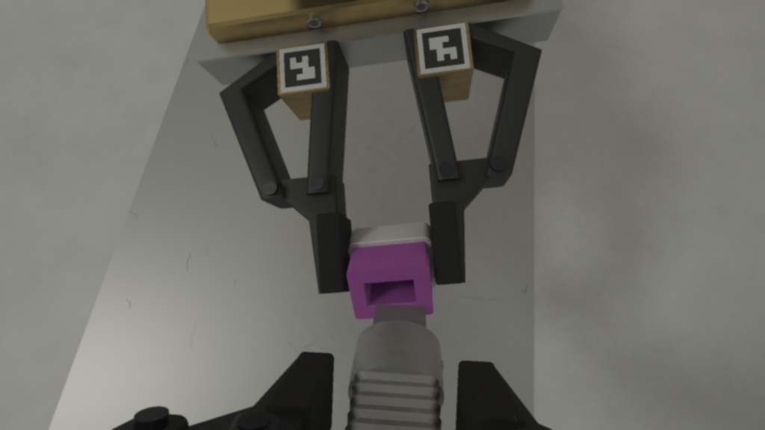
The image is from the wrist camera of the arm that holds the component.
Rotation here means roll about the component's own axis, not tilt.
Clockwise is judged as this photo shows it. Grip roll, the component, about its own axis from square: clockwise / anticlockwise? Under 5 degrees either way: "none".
none
